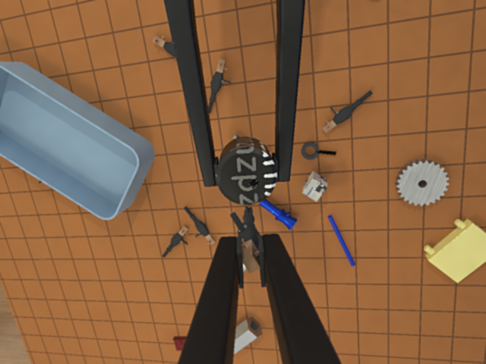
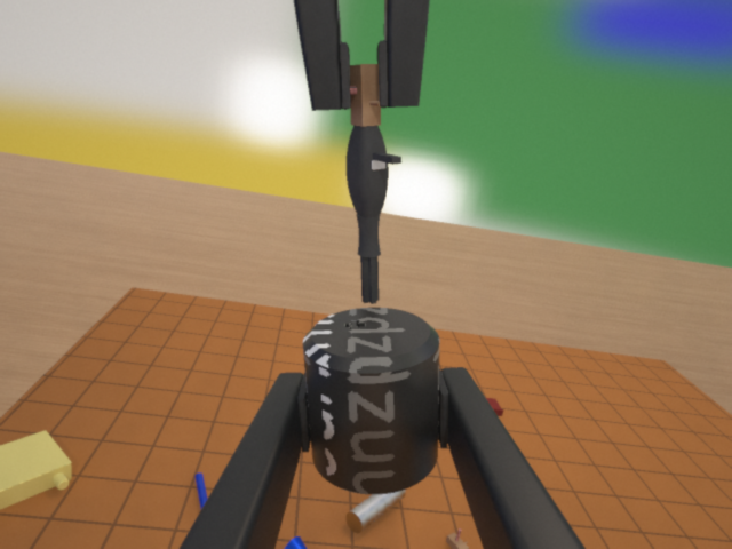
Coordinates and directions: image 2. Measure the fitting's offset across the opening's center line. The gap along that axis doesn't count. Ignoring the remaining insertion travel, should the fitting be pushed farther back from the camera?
No.
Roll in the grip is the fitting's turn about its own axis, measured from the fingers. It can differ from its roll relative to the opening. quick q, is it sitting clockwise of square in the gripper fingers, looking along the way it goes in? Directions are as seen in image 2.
no
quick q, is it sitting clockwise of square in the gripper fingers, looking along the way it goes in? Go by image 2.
no
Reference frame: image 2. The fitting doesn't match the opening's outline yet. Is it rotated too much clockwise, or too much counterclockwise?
It's rotated too much counterclockwise.
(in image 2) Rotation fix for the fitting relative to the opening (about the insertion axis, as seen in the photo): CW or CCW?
CW
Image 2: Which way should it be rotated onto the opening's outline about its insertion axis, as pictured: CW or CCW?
CW
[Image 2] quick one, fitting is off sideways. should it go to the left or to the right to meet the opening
to the left
